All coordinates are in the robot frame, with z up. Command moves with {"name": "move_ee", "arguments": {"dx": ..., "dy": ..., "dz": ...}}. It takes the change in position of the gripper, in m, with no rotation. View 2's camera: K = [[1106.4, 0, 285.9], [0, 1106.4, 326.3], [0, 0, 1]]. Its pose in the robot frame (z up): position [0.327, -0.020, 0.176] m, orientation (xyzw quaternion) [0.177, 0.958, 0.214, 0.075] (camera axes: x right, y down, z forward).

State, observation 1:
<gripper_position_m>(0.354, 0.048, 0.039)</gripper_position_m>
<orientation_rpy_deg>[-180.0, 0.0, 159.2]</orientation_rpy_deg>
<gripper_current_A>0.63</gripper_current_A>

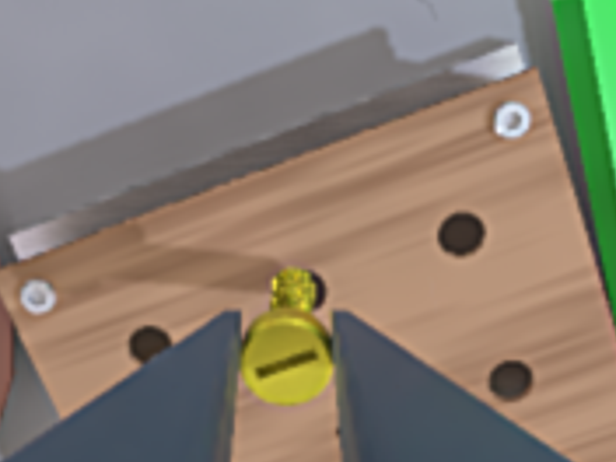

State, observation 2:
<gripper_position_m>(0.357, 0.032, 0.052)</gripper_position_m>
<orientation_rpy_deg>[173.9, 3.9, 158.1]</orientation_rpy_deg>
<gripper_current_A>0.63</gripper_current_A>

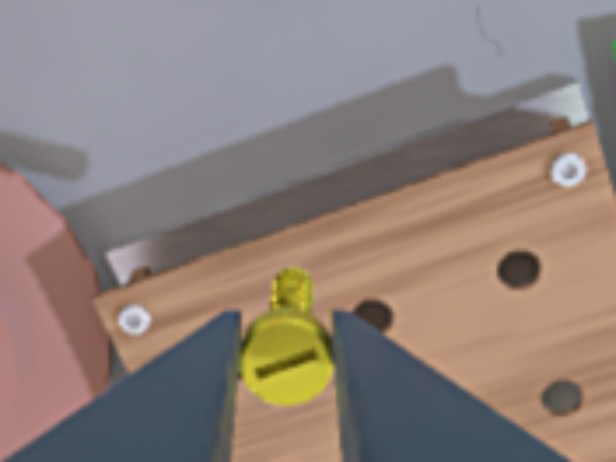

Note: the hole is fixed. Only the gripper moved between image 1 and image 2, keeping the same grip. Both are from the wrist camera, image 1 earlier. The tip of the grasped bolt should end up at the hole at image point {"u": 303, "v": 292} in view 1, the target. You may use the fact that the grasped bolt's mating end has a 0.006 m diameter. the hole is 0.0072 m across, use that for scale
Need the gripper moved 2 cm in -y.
{"name": "move_ee", "arguments": {"dx": 0.000, "dy": -0.020, "dz": 0.000}}
